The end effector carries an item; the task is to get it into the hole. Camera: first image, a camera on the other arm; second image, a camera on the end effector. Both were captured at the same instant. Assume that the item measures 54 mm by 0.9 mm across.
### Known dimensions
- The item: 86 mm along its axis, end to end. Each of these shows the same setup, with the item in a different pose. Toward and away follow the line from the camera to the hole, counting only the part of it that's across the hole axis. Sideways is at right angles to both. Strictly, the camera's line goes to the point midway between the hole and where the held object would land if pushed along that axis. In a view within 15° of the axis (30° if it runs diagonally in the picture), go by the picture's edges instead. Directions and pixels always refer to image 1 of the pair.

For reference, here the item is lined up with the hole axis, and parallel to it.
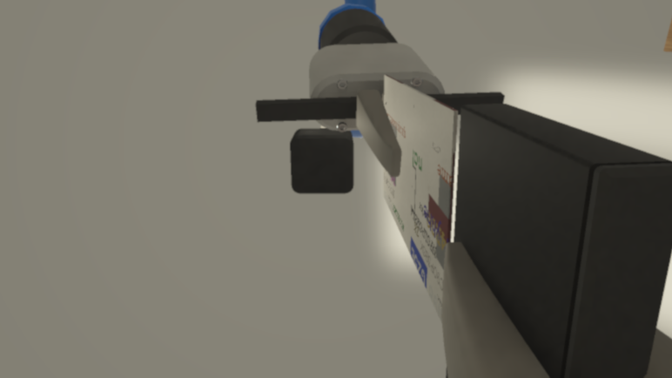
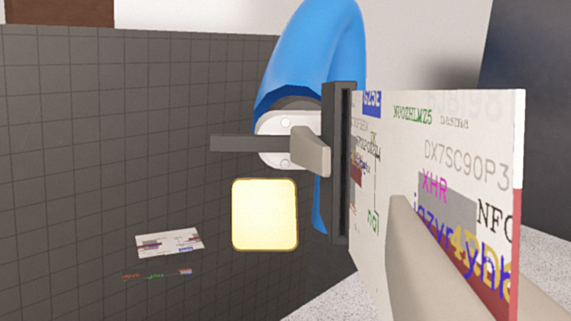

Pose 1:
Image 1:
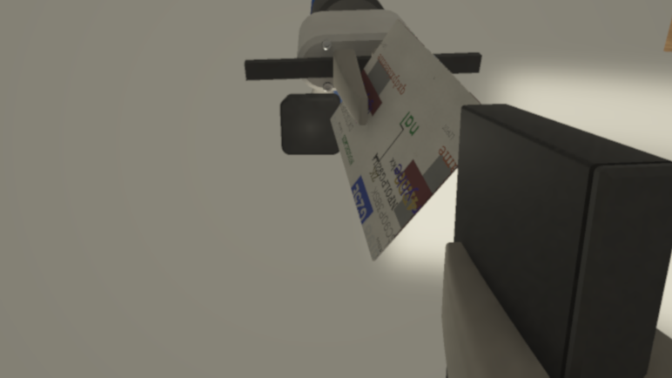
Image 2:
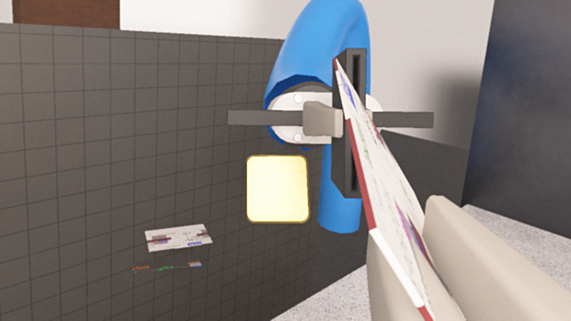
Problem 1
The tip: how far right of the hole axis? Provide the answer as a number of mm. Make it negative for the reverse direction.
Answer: 0

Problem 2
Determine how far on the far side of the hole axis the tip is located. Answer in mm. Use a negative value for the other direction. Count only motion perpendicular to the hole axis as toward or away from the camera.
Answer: 0

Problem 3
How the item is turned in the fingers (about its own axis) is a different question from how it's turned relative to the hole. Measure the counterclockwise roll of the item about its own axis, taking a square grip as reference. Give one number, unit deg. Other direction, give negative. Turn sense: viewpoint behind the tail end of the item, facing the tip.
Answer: 32
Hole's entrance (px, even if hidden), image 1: (473, 257)

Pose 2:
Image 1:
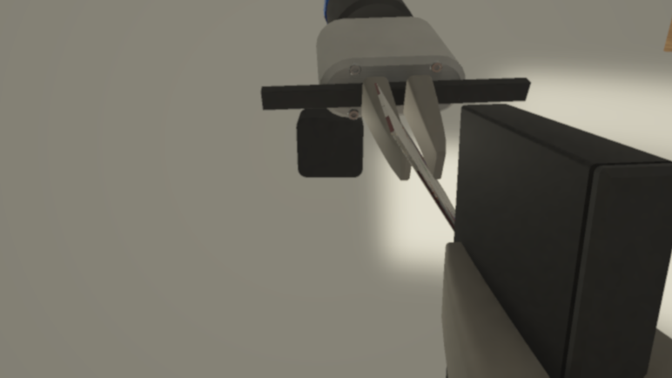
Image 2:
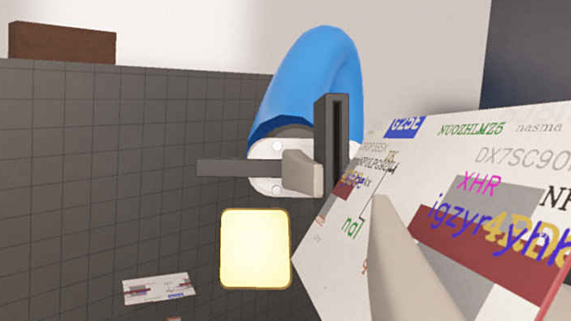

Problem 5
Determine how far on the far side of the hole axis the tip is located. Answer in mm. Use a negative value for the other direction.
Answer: -2

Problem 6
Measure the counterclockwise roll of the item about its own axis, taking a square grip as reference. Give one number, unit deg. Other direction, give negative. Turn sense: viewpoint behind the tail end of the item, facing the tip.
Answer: -32
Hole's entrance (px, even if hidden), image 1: (473, 257)

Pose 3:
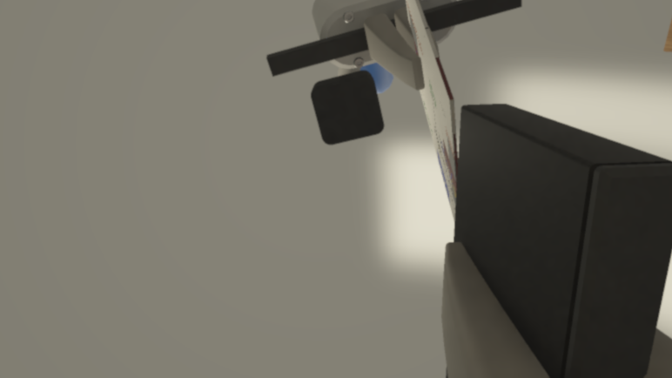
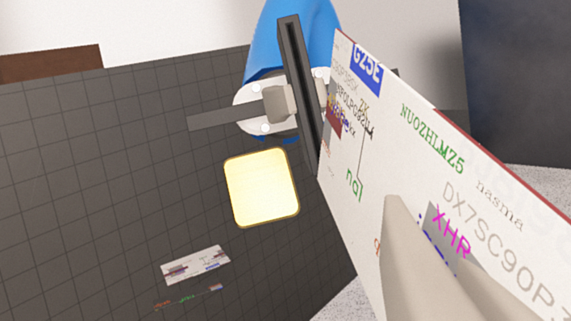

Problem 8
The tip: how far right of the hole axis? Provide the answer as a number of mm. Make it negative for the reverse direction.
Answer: 7

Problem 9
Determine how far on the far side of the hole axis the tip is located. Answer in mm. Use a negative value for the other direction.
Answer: -3

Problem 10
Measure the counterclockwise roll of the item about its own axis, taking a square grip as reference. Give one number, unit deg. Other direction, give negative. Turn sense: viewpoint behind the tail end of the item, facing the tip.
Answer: -2
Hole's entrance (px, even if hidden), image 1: (473, 257)

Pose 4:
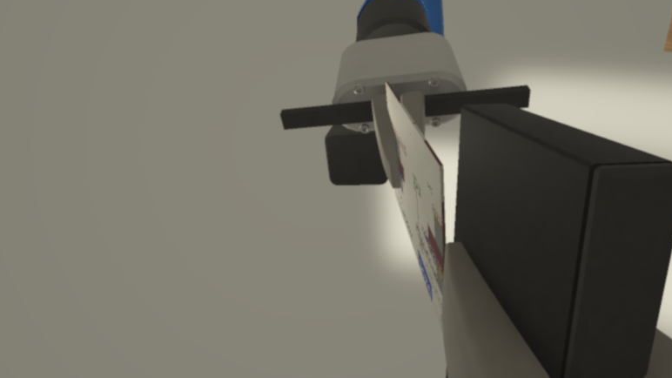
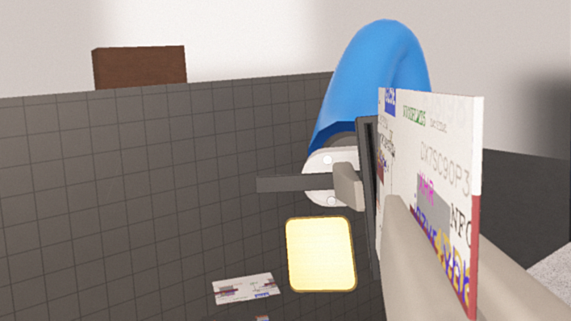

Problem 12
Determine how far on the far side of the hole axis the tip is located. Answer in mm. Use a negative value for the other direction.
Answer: 11

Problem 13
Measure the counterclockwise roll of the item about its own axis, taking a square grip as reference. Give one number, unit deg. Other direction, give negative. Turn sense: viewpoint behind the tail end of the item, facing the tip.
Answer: 1
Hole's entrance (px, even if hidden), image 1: (473, 257)

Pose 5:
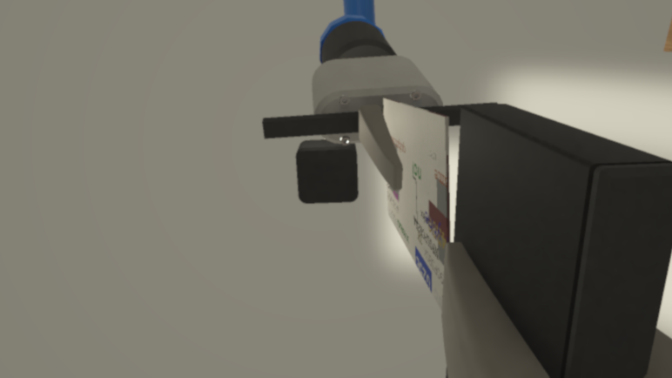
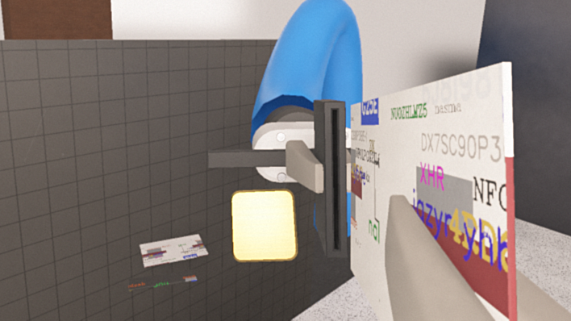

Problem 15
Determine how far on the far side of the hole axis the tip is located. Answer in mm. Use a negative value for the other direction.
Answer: 4

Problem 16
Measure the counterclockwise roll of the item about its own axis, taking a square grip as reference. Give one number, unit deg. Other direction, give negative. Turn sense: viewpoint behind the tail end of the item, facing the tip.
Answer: 0
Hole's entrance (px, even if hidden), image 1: (473, 257)
